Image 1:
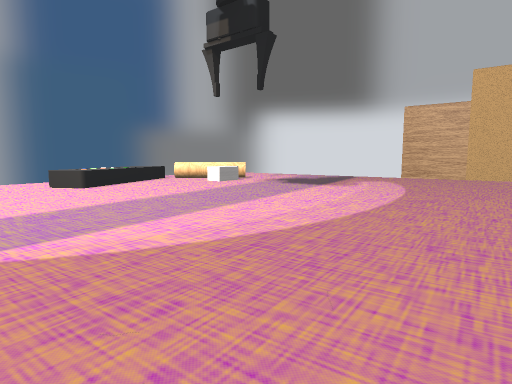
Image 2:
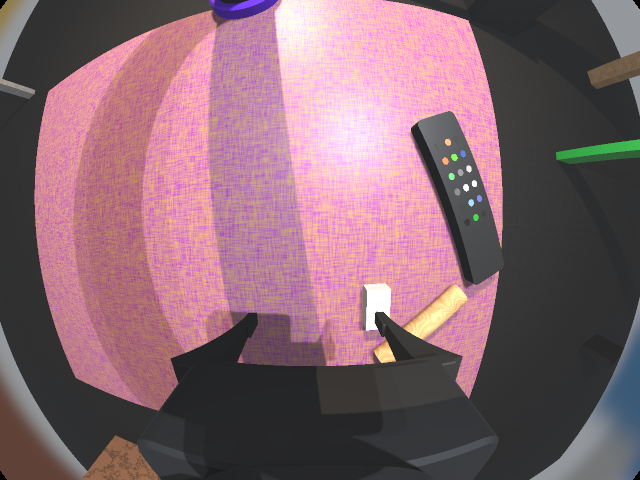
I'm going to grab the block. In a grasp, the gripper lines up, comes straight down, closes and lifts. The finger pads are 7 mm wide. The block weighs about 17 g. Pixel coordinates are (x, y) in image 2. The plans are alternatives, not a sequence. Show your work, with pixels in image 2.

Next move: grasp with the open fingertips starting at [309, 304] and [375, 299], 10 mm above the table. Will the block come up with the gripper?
Way in: a finger hits the block at [379, 299].
Answer: No

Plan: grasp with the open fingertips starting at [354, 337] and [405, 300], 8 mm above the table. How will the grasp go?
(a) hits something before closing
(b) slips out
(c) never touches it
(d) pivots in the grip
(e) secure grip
Way in: clear.
The fingers overlap it by 11 mm from their tips.
They meet a corner or a slope.
That's too steep for friction to hold.
Answer: b

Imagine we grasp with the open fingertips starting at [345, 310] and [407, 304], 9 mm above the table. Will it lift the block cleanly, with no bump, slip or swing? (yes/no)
Way in: clear.
The fingers overlap it by 11 mm from their tips.
Width at the pads: 22 mm
Once gripped, the pads press on it head-on.
Weight: about 17 g
Center of mass: [376, 306], 2 mm horizontally from the middle of where it's gripped
The pads can hold that.
Answer: yes

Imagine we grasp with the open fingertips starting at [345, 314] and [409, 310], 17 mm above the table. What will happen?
Way in: clear.
The fingers overlap it by 3 mm from their tips.
Width at the pads: 22 mm
Once gripped, the pads press on it head-on.
Weight: about 17 g
Center of mass: [376, 306], 4 mm horizontally from the middle of where it's gripped
The pads can hold that.
Answer: It's held firmly, and lifts cleanly.

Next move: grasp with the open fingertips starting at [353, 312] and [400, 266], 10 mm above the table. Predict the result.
Way in: clear.
The fingers overlap it by 10 mm from their tips.
They meet a corner or a slope.
That's too steep for friction to hold.
Answer: It slips out as the fingers close.

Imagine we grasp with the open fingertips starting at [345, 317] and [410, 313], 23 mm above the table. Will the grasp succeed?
Way in: clear.
Between the pads: nothing. They close 3 mm short of it.
Answer: No.
